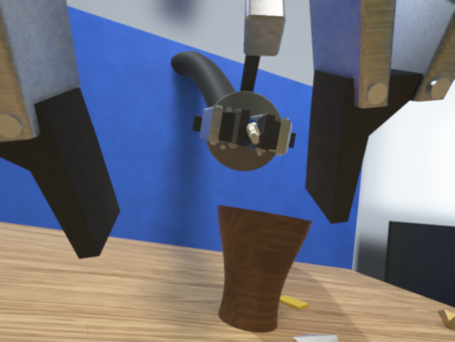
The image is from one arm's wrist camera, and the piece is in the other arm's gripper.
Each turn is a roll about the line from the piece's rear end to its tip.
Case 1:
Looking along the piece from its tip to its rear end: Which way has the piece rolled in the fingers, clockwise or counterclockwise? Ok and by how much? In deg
counterclockwise, 30°
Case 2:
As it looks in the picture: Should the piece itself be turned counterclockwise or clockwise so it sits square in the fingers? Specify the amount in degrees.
clockwise, 30°
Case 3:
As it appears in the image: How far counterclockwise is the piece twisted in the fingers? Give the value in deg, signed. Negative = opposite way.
30
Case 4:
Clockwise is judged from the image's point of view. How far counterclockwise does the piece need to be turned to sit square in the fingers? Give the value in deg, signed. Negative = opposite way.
-30
